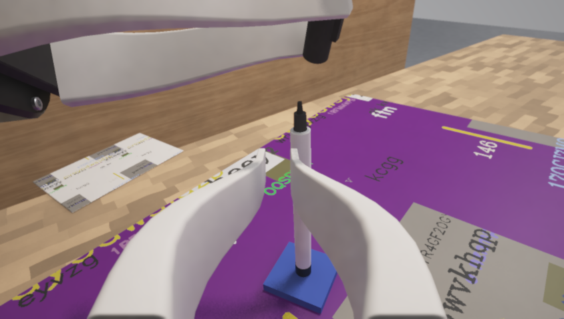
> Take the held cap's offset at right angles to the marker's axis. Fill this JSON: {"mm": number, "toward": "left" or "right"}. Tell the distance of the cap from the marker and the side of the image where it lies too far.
{"mm": 7.3, "toward": "right"}

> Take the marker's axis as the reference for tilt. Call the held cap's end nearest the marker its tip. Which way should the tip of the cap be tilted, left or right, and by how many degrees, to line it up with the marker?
Right, 9 degrees

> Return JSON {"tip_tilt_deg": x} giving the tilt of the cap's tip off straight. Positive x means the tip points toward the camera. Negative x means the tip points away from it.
{"tip_tilt_deg": -23}

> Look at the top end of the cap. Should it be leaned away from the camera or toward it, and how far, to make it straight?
Away from the camera, 23 degrees

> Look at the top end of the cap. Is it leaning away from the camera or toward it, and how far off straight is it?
Toward the camera, 23 degrees

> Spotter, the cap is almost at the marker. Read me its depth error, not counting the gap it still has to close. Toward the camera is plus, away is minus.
-3.1 mm

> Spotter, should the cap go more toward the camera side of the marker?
Yes

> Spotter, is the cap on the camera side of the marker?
No
